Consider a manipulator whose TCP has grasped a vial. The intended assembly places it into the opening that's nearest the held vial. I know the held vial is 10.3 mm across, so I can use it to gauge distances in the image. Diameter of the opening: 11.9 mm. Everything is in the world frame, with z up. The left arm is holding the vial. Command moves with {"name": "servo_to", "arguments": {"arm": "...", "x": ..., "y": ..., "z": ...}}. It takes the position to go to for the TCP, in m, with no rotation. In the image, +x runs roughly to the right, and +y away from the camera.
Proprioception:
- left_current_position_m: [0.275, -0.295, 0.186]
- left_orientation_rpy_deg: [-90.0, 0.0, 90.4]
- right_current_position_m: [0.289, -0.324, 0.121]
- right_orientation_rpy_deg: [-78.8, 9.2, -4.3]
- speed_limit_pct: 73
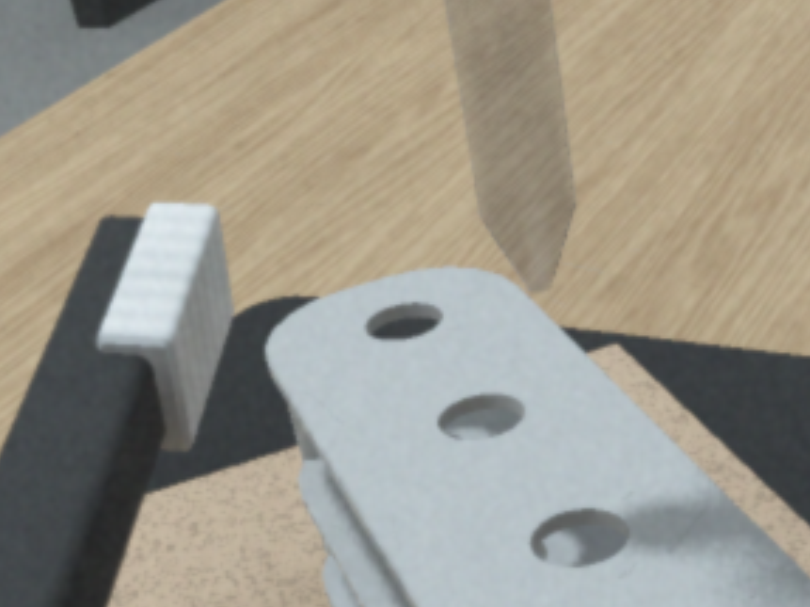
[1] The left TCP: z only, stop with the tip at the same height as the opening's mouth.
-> {"name": "servo_to", "arguments": {"arm": "left", "x": 0.275, "y": -0.295, "z": 0.153}}
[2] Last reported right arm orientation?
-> [-78.8, 9.2, -4.3]
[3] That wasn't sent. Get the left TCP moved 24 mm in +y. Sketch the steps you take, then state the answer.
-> Now at [0.275, -0.295, 0.186]
Move by [0.000, 0.024, 0.000]
x: 0.275 + 0.000 = 0.275
y: -0.295 + 0.024 = -0.271
z: 0.186 + 0.000 = 0.186
Final answer: {"name": "servo_to", "arguments": {"arm": "left", "x": 0.275, "y": -0.271, "z": 0.186}}
